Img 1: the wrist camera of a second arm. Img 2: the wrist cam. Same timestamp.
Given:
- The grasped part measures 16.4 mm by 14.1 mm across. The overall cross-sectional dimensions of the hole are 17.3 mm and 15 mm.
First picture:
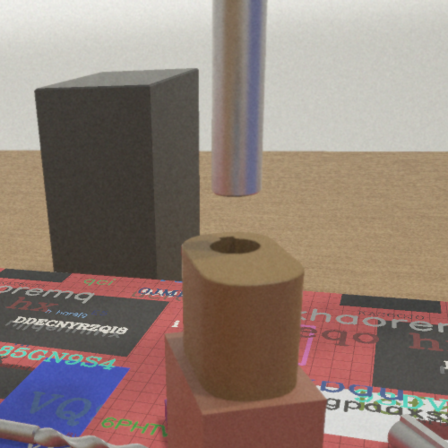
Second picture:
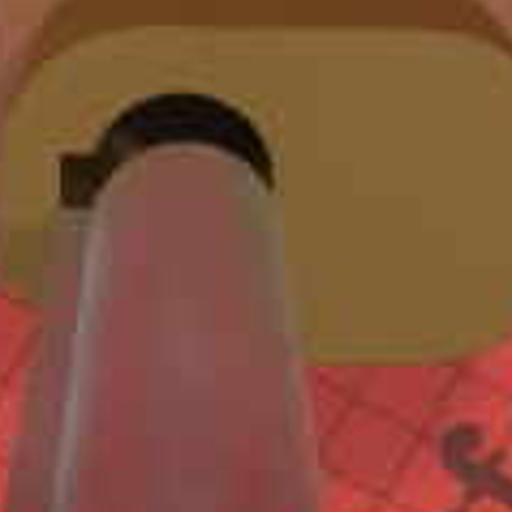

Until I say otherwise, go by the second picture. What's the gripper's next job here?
It's lined up and straight, so slide it straight in.
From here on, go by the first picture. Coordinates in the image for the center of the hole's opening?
(234, 246)
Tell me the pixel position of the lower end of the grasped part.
(236, 191)
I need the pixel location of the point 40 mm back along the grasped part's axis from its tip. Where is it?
(238, 39)
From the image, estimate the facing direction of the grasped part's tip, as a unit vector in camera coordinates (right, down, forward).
[0.07, 0.90, 0.44]
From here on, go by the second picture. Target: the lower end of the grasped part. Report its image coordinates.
(184, 232)
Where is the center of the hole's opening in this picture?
(181, 182)
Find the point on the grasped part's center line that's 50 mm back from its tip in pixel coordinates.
(187, 456)
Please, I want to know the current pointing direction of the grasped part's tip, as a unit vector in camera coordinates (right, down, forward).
[0.01, -0.22, 0.98]
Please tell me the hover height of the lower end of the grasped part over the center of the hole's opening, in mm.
16 mm
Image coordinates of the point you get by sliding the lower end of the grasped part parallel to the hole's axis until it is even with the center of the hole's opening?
(184, 181)
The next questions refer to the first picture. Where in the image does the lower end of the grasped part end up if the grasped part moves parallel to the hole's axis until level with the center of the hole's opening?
(235, 246)
